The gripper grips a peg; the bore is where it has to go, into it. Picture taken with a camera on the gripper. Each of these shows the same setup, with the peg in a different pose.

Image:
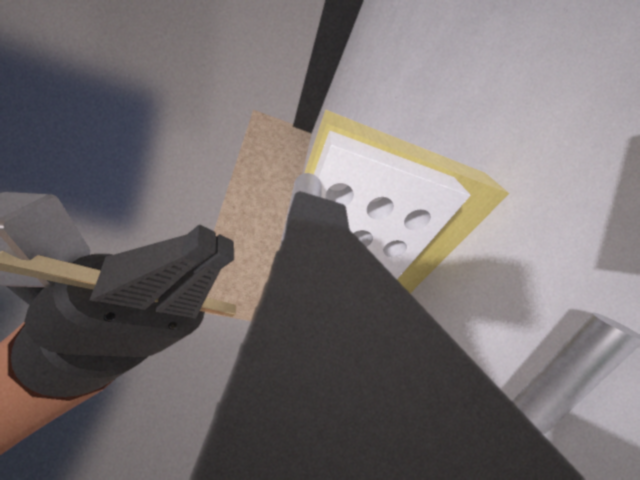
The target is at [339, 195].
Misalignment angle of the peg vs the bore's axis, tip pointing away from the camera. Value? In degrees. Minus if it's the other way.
2
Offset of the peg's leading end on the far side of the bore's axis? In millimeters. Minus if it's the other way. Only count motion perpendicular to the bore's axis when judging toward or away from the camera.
-6
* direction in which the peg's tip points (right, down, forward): [0.02, -0.64, 0.77]
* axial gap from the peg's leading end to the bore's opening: 1 mm

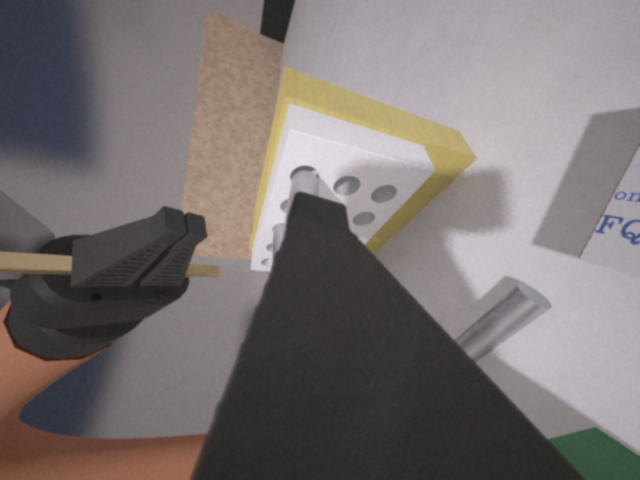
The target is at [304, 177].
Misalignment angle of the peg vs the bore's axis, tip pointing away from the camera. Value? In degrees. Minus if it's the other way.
16
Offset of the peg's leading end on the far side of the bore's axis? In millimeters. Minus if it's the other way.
0
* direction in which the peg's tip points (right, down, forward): [-0.01, -0.66, 0.75]
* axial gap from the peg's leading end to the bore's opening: 4 mm

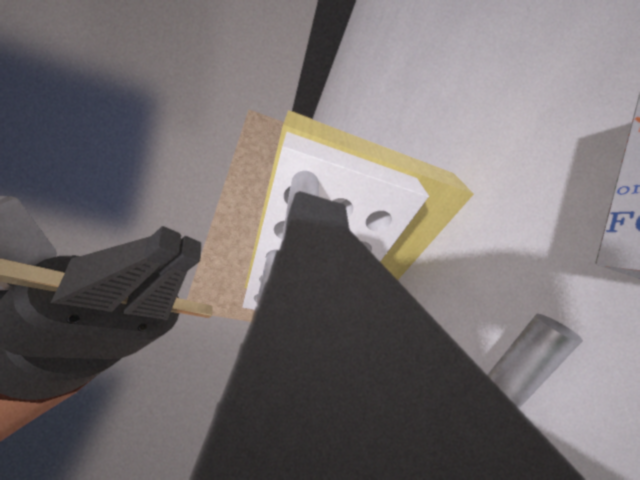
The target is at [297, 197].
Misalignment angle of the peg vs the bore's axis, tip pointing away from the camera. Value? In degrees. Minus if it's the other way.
0
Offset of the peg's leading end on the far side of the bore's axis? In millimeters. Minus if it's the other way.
-7
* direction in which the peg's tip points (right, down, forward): [-0.01, -0.66, 0.75]
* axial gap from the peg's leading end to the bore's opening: 0 mm

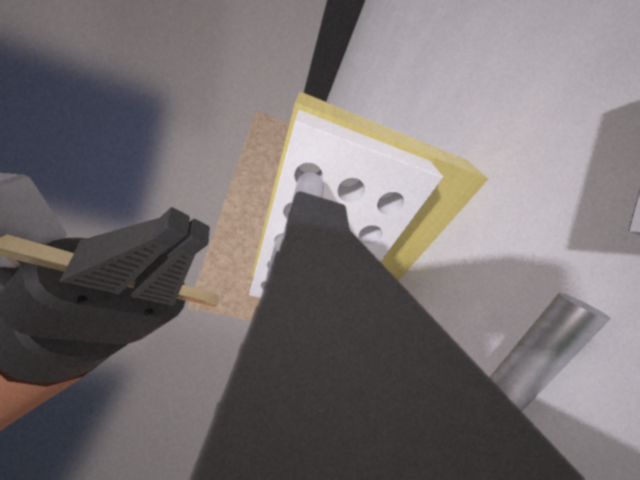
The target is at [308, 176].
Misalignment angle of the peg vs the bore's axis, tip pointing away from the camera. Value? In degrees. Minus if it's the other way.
1
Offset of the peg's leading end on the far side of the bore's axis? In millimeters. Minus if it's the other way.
2
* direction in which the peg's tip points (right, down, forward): [0.05, -0.64, 0.77]
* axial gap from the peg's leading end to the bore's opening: 5 mm

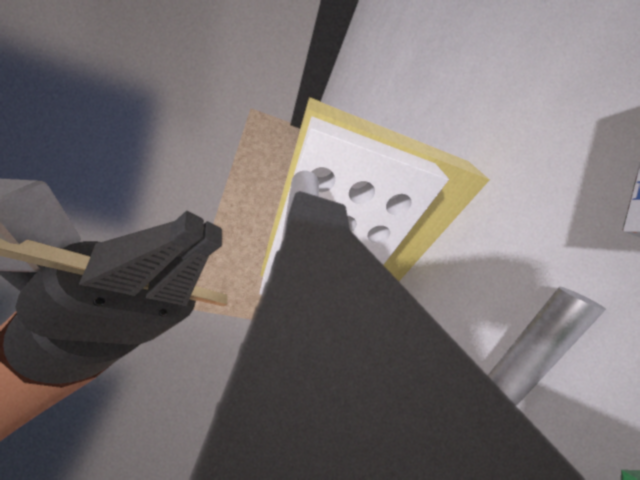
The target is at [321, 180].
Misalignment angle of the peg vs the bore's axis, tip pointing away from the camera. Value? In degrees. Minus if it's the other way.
0
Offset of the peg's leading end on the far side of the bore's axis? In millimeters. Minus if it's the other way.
-2
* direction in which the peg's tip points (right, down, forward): [-0.01, -0.66, 0.75]
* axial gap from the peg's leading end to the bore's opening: 8 mm

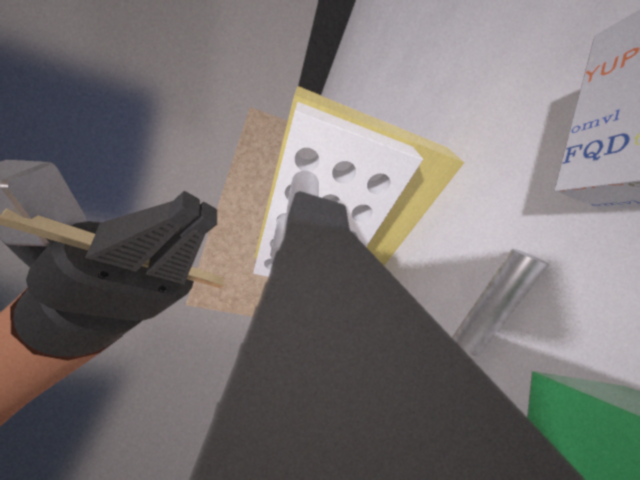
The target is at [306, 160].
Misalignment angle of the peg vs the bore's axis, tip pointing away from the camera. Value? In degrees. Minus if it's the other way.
0
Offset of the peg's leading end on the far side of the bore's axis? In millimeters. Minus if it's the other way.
0
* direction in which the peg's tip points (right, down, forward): [-0.01, -0.66, 0.75]
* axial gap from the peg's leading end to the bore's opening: 25 mm

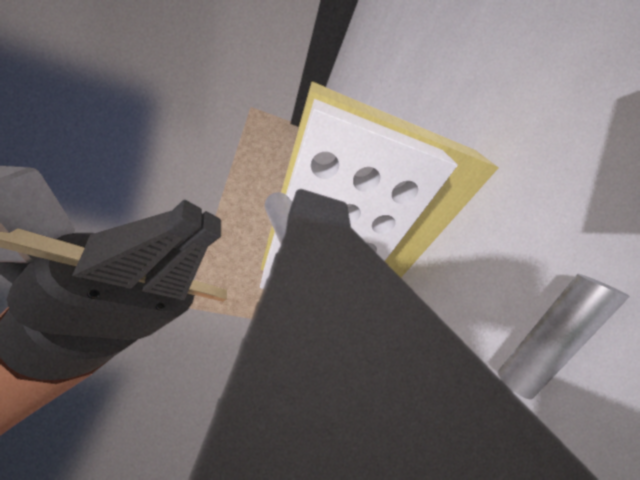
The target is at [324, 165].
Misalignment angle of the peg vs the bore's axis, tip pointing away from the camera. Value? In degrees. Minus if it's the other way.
16
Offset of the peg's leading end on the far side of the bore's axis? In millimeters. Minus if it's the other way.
16
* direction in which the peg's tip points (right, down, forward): [-0.33, -0.44, 0.83]
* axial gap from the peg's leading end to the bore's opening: 11 mm

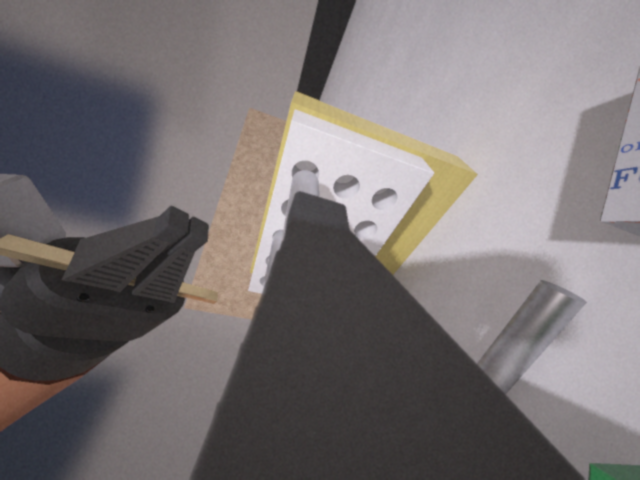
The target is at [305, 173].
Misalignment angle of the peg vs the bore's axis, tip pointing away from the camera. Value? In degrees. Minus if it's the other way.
0
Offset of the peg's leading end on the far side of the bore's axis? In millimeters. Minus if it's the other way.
0
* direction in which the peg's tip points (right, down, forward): [-0.01, -0.66, 0.75]
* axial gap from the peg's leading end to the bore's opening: 9 mm
